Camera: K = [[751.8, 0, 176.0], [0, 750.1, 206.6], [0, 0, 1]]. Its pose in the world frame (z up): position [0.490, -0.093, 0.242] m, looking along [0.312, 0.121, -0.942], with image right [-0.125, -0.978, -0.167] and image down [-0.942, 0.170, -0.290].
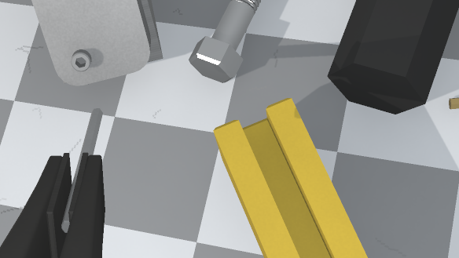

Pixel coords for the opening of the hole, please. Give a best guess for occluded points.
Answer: [80, 62]
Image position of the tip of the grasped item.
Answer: [97, 112]
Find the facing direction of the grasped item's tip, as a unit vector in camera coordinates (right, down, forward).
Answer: [0.00, -0.47, 0.88]
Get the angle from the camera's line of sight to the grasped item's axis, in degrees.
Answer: 21.5°
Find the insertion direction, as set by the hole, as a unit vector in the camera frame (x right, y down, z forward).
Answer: [-0.01, -0.47, 0.88]
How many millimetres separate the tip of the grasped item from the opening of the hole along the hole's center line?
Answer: 31 mm
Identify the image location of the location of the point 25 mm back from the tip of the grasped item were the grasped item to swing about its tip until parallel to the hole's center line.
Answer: [90, 144]
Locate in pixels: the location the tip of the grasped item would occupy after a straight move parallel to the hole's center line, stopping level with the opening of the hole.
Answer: [104, 80]
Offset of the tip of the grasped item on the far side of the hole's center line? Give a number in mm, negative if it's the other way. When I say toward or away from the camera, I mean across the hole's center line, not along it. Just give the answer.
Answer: 4
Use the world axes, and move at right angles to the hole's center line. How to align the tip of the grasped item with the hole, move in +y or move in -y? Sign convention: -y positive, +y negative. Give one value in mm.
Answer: -6
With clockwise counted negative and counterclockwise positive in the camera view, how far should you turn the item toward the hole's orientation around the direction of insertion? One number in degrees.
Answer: +13.5°
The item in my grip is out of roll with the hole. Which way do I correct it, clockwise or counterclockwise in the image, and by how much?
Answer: Counterclockwise, by 13.5°.
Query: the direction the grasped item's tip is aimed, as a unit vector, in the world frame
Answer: [0.72, 0.03, -0.70]
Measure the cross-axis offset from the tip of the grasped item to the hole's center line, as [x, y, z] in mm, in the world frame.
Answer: [5.4, 6.2, 5.9]
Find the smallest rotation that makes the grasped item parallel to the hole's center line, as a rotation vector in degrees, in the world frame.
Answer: [0, 0, 1]
